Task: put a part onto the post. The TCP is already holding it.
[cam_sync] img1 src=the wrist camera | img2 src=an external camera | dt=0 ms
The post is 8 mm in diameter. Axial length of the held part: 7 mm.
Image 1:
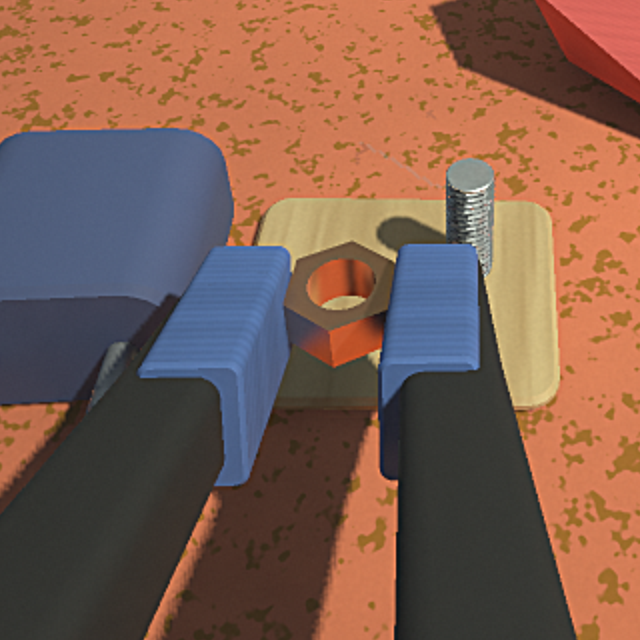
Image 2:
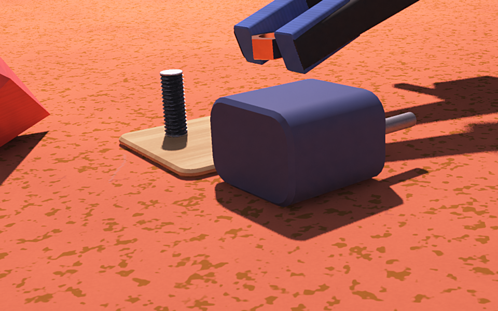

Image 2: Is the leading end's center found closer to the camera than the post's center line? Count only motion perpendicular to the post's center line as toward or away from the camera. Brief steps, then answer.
Image 2: leading end at (272, 55), post at (171, 71)
Image 1: leading end at (345, 320), post at (470, 173)
Let g be the gap along the axis, d the offset away from image 2's camera, and s the offset to the right in image 2
s ≈ 33.9 mm
In image 2 it looks 2.9 mm out along the axis: 0.98 g + 0.19 d - 0.01 s = 2.9
In image 1 it looks -15.8 mm across the axis (right is positive): 0.85 d - 0.53 s = -15.8
Solving: g = 2.8 mm, d = 2.5 mm
=> no
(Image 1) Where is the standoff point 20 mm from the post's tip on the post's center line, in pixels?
(471, 73)
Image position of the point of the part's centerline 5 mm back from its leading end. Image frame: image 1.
(342, 293)
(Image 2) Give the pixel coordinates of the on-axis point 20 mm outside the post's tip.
(166, 10)
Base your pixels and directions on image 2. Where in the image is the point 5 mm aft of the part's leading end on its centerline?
(271, 40)
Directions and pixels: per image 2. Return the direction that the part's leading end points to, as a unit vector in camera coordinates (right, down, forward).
[0.09, 0.94, 0.33]
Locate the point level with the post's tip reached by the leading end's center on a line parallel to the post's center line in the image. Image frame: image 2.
(273, 64)
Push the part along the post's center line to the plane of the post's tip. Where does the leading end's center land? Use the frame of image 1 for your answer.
(346, 335)
